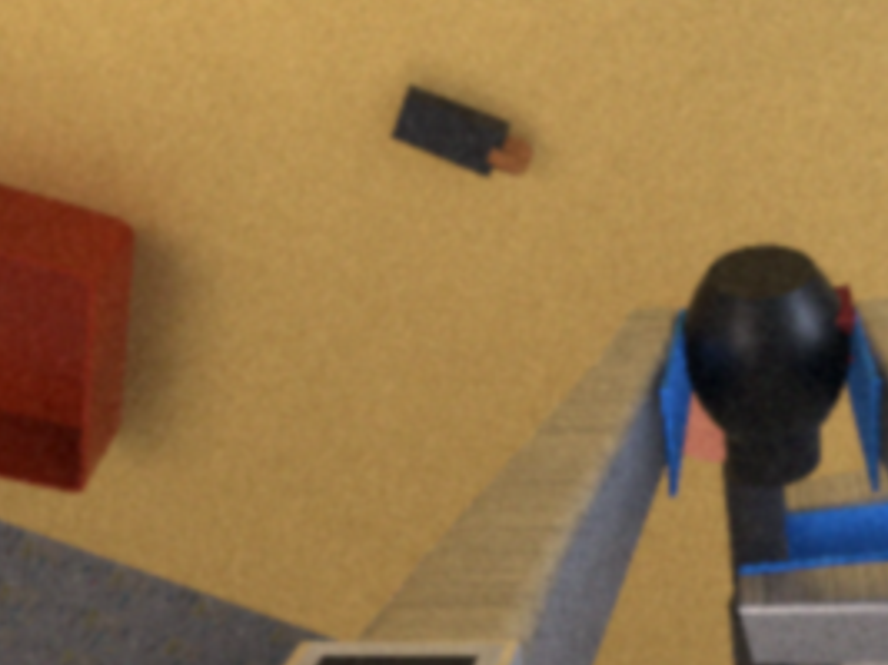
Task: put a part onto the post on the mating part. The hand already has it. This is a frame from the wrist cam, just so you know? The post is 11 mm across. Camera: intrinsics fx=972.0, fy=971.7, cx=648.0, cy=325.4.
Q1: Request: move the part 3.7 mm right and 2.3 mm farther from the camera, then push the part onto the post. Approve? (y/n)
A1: No. That move goes the wrong way. Move the part 3.7 mm left and 2.3 mm farther from the camera. Then guide it straight on.
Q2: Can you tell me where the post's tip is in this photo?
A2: (752, 466)
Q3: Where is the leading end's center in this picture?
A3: (773, 455)
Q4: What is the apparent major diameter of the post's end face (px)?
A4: 62
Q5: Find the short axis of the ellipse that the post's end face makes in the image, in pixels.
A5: 41
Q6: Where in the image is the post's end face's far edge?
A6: (751, 446)
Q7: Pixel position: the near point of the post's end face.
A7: (753, 487)
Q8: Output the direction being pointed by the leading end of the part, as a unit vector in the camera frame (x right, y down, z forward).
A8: [0.12, 0.84, 0.53]
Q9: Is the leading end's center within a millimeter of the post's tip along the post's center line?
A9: No
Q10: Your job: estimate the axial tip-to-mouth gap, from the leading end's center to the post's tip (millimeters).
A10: 4.3
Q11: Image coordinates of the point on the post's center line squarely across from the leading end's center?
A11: (751, 448)
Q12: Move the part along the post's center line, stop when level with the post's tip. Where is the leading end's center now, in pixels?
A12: (774, 474)
